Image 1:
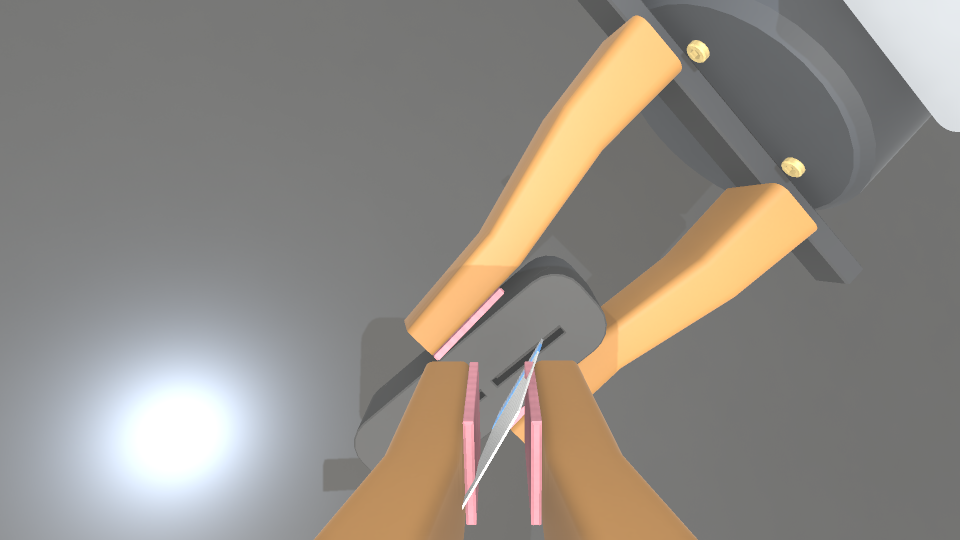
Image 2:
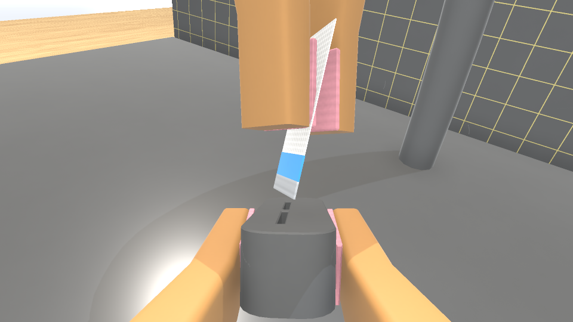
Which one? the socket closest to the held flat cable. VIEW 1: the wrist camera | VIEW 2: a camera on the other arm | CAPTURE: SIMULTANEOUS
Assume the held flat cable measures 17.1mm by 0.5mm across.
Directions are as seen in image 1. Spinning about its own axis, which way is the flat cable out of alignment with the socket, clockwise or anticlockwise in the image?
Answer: It's out anticlockwise.

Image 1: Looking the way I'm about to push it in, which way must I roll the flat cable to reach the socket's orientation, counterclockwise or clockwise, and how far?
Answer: Clockwise, 20°.

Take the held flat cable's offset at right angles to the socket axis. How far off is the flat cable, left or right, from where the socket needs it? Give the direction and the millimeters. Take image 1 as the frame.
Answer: 2 mm left

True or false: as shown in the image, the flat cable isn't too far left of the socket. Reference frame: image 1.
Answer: False

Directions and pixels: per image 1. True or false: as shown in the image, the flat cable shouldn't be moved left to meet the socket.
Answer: True

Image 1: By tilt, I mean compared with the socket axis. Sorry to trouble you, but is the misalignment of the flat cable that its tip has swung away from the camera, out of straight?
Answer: Yes

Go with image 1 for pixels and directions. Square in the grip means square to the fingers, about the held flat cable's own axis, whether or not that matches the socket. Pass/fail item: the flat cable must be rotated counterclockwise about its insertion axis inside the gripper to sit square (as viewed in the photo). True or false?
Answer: True

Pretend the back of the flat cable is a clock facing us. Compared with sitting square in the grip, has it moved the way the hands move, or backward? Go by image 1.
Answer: It has moved the way the hands move, 30°.

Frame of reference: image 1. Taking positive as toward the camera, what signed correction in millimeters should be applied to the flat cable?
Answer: +1 mm

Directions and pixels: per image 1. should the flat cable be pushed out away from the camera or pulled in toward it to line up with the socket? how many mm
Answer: pulled in toward the camera, 1 mm

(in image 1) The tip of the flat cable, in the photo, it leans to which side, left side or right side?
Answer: right

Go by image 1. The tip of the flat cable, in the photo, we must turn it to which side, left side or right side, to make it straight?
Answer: left
